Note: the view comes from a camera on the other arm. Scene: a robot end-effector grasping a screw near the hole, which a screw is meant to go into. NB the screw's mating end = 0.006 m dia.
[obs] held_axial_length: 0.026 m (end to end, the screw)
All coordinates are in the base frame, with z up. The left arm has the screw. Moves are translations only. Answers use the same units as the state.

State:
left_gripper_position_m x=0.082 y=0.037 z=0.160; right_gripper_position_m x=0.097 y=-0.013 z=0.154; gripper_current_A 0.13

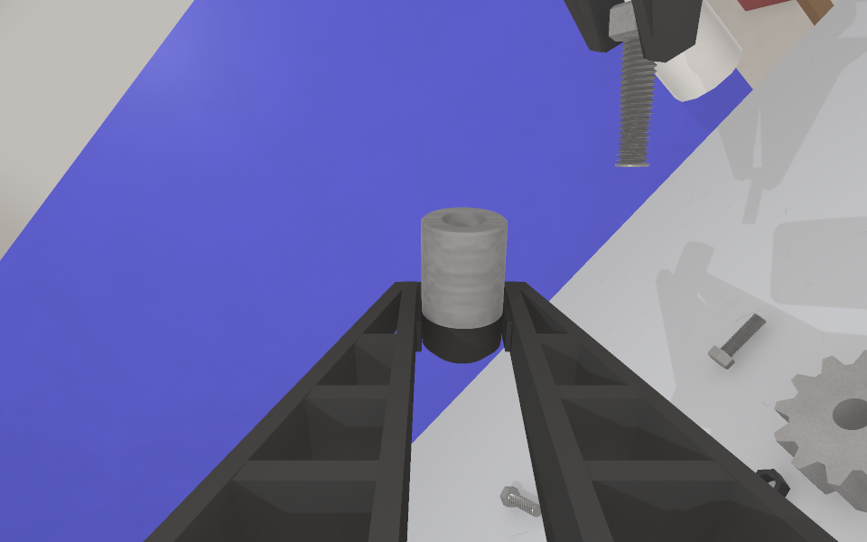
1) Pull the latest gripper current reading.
0.13 A
